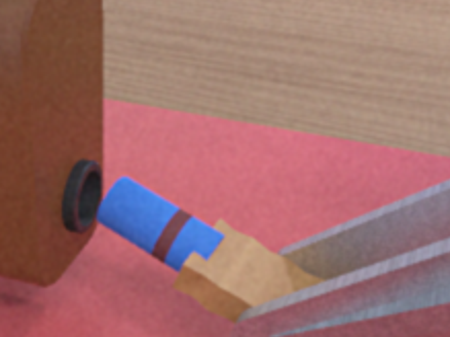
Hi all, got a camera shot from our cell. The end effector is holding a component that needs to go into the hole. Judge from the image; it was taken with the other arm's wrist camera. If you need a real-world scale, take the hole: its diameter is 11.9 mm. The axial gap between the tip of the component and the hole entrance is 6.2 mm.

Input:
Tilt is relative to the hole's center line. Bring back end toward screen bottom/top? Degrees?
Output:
Toward screen top, 20°

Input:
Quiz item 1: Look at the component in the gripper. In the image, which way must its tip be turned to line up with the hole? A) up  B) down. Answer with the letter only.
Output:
B

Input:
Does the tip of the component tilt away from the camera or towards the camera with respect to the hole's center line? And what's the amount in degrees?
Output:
towards, 3°

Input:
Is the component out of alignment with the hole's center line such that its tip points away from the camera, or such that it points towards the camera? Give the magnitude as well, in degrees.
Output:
towards, 3°

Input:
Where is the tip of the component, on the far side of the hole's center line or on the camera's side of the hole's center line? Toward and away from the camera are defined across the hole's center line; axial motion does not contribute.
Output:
camera's side
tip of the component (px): (111, 198)
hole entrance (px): (90, 197)
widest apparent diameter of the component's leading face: 51 px
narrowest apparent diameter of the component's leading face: 13 px
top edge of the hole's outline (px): (95, 170)
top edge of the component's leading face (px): (124, 176)
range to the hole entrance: 13.3 cm
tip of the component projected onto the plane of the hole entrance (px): (83, 193)
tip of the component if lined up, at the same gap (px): (117, 203)
